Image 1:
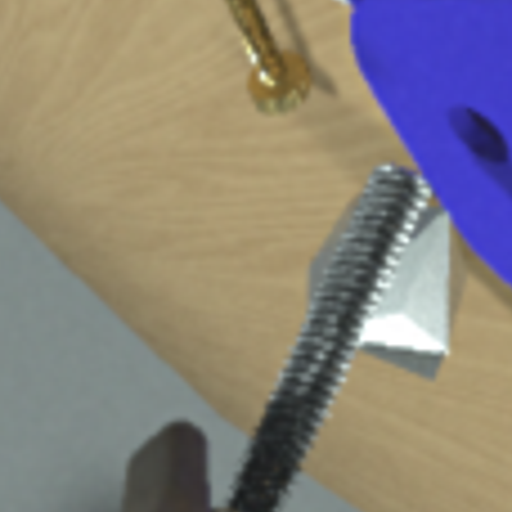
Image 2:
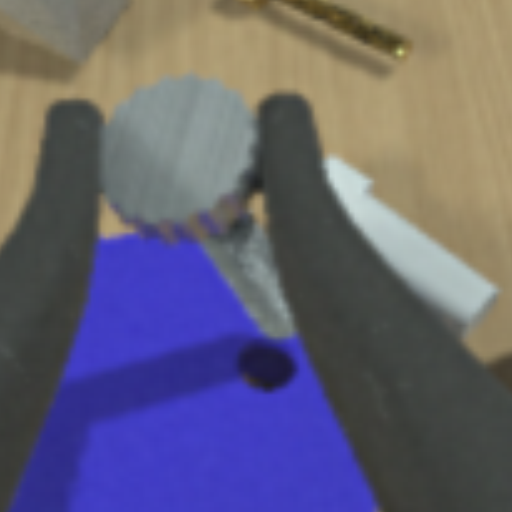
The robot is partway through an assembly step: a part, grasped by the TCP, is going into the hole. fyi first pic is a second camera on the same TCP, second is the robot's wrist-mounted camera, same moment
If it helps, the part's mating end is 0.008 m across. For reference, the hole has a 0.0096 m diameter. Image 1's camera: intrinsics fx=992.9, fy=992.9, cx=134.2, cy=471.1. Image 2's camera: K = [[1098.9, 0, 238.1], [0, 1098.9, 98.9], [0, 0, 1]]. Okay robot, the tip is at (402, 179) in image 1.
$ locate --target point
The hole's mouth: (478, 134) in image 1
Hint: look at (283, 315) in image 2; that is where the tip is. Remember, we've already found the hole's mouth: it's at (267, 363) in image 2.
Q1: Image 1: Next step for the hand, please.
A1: Tilt the part's tail end 18° left and 4° away from the camera, pivoting on its tip. Shift the part 3.0 mm right and 2.0 mm toward the camera. Then push it straight in.
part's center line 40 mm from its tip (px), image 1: (266, 474)
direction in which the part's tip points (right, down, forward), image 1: [0.42, -0.91, 0.02]
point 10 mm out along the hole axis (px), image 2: (269, 329)
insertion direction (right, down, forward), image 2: [-0.01, 0.67, 0.74]
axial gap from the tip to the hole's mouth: 9.3 mm
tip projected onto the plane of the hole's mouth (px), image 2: (280, 347)
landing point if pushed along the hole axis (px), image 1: (455, 123)
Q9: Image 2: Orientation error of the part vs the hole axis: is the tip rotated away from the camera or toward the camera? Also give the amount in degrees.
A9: away, 11°
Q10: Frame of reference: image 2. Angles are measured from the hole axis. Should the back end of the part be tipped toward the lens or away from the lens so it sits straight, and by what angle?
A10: Away from the lens, 11°
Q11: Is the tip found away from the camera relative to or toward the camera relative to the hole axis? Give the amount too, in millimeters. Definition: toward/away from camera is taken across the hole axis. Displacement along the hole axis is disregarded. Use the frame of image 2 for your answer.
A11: away, 3.0 mm
